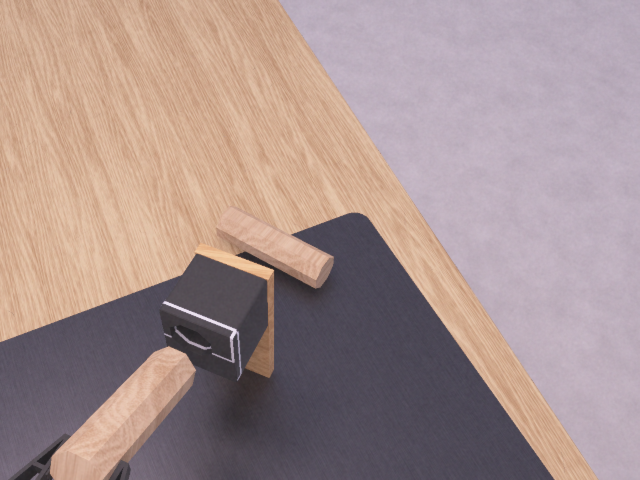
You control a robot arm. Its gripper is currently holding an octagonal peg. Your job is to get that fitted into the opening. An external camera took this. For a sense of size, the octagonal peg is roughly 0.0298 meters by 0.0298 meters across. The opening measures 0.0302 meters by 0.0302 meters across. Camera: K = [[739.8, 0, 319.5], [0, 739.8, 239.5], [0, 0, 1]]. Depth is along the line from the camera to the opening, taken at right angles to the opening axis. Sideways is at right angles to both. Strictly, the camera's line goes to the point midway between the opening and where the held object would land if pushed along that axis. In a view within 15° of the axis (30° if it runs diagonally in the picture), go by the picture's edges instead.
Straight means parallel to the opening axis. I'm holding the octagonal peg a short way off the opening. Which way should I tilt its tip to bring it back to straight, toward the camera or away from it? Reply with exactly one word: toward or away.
toward
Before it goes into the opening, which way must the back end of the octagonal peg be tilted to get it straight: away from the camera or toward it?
The back end must be tilted 25° away from the camera.
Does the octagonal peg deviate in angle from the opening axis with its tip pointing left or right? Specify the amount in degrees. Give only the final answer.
right, 7°
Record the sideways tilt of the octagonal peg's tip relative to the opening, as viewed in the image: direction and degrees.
Right, 7°
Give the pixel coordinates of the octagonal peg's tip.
(173, 368)
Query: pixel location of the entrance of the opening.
(190, 340)
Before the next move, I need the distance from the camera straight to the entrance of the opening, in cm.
49.8 cm
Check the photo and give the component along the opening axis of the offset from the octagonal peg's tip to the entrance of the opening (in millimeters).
22.5 mm
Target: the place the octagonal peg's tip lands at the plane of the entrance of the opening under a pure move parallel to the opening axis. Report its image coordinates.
(190, 340)
